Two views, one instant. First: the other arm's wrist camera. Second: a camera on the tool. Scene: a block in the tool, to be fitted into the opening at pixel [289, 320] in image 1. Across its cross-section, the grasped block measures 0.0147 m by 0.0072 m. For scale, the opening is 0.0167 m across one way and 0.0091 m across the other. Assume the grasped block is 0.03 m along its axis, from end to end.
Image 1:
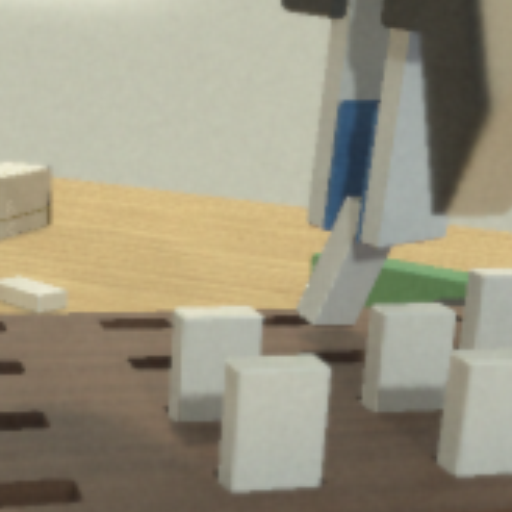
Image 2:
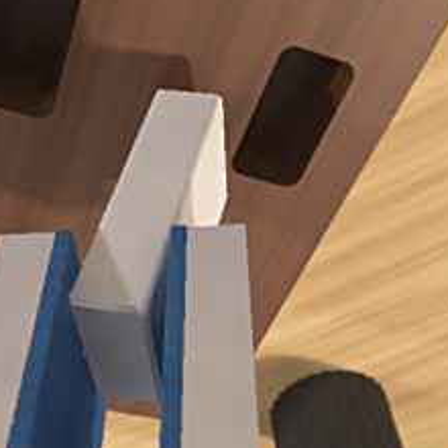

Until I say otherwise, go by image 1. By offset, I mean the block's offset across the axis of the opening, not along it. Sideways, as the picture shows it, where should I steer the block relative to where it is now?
Further left
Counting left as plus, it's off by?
-8.2 mm
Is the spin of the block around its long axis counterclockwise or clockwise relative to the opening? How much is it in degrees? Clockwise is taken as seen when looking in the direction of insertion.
24° counterclockwise
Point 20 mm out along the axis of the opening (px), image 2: (323,226)
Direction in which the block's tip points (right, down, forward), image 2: [0.24, -0.79, 0.56]
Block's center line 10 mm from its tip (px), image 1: (341,281)
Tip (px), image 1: (324,318)
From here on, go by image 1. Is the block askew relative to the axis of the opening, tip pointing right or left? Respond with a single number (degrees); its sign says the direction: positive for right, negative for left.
-19
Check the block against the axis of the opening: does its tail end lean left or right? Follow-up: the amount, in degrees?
19° right
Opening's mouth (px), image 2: (290,121)
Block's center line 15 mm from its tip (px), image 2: (159,241)
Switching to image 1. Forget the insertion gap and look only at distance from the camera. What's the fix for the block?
Move it away from the camera.
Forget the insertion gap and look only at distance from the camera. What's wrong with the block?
Too close to the camera.
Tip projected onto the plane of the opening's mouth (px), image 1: (323,331)
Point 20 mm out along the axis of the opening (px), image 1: (296,238)
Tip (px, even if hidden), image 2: (194,145)
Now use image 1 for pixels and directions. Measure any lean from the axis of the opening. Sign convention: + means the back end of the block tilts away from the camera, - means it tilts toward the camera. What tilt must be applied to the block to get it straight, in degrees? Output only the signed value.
+7
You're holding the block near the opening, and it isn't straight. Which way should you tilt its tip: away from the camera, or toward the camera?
toward
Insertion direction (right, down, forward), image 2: [-0.06, -0.71, 0.70]
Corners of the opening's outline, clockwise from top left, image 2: (284,41), (360,66), (294,190), (226,171)
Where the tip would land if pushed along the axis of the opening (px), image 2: (192,130)
